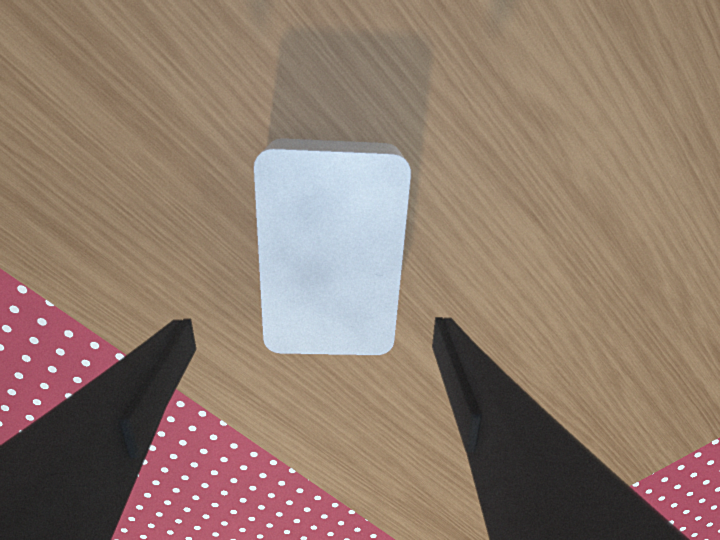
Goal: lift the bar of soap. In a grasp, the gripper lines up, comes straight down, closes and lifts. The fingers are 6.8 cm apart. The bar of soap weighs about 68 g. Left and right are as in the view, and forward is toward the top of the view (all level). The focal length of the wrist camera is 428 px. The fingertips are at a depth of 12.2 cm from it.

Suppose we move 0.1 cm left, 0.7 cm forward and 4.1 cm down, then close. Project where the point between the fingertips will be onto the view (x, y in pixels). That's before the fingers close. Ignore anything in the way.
[317, 254]

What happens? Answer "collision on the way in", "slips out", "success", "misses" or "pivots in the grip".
success

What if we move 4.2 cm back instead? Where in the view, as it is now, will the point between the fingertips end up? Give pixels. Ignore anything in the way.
[320, 440]

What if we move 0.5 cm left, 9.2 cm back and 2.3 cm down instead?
[315, 485]

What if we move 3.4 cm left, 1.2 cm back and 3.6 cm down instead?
[231, 307]

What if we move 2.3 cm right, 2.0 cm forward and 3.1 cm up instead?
[416, 331]
